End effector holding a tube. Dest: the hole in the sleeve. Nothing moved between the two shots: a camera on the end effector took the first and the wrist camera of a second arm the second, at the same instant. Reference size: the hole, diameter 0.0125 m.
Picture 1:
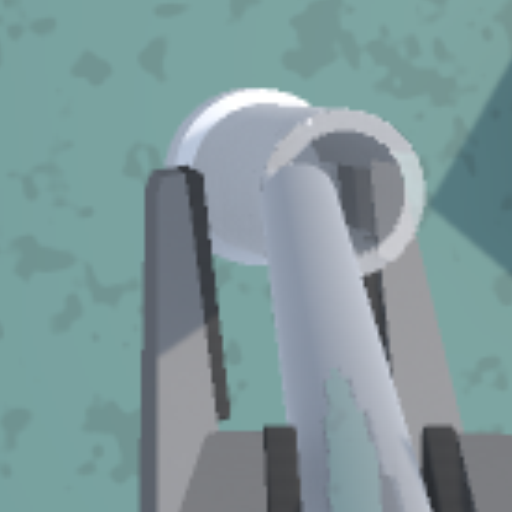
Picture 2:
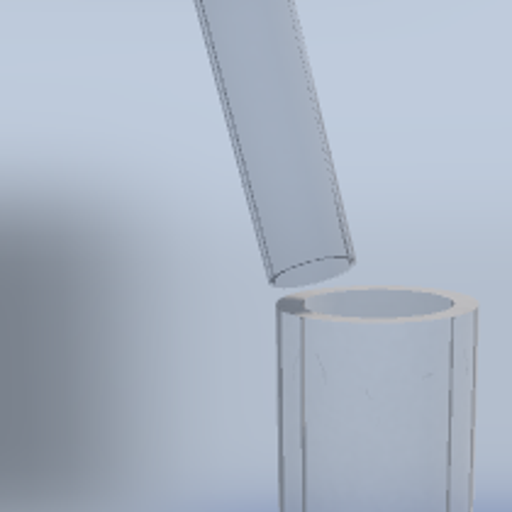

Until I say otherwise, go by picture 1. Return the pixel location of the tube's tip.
[298, 200]
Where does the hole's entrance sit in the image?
[343, 194]
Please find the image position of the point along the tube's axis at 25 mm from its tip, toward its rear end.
[309, 252]
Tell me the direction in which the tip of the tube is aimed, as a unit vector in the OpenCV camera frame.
[-0.01, -0.27, 0.96]
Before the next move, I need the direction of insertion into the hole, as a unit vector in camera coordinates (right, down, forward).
[-0.24, -0.15, 0.96]
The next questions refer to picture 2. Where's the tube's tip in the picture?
[312, 271]
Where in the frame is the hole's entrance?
[377, 303]
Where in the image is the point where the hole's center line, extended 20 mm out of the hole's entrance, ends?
[379, 42]
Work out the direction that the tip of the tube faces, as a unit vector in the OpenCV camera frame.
[0.24, 0.87, 0.43]
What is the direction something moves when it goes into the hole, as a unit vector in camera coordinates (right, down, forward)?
[0.01, 0.94, 0.35]
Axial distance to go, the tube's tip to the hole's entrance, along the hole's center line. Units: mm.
2.5 mm
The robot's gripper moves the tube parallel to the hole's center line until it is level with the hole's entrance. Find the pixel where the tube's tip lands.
[312, 303]
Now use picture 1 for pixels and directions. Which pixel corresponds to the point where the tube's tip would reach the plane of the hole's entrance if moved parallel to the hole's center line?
[291, 199]
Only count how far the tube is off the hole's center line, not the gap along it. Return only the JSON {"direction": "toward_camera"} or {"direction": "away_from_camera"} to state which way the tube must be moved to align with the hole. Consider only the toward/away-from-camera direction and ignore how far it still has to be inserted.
{"direction": "away_from_camera"}
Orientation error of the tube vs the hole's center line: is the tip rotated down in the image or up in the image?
Up
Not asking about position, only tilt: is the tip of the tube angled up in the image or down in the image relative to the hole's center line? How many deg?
9 deg up
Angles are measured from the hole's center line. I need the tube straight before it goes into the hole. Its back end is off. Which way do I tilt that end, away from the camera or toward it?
Away from the camera.
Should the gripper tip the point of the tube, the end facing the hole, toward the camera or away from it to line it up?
Toward the camera
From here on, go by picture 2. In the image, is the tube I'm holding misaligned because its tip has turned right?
Yes
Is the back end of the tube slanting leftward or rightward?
It slants leftward.
